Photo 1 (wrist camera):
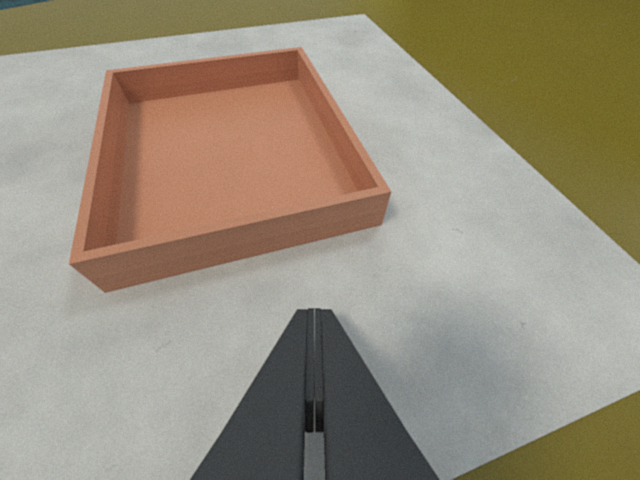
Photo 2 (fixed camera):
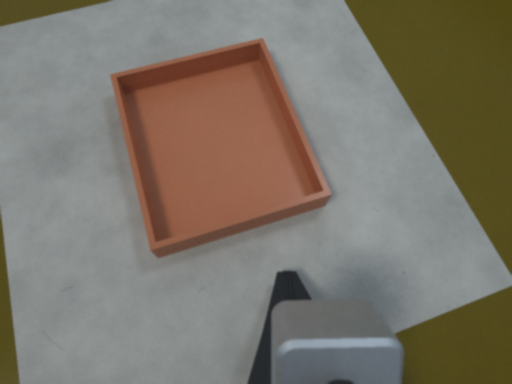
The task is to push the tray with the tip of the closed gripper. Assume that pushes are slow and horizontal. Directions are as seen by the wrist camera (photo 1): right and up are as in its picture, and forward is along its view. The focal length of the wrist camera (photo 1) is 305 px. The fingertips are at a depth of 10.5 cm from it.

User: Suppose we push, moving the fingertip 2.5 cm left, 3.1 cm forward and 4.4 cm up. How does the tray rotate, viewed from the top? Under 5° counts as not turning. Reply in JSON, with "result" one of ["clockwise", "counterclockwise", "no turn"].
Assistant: {"result": "no turn"}

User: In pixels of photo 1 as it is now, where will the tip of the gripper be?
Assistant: (260, 202)
